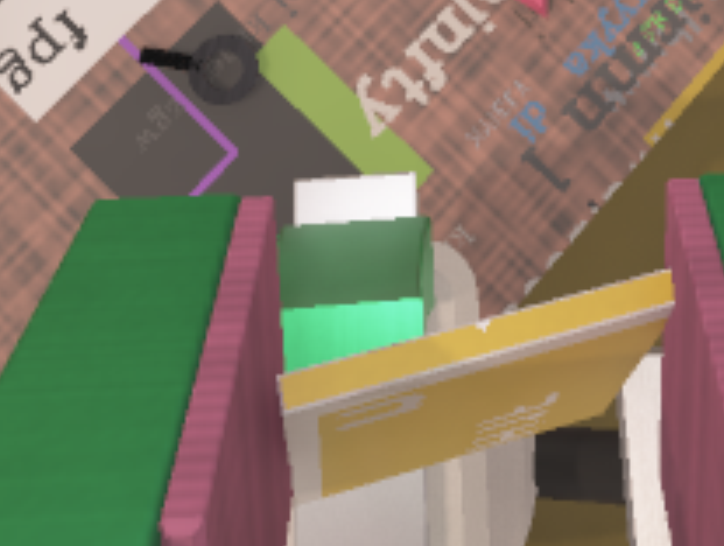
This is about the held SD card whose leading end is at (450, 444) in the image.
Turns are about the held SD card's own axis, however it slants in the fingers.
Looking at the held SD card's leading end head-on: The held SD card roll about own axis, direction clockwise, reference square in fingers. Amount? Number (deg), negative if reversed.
13
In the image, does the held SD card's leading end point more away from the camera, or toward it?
away
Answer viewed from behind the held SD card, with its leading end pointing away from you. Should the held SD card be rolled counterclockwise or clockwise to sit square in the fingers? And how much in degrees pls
13° clockwise
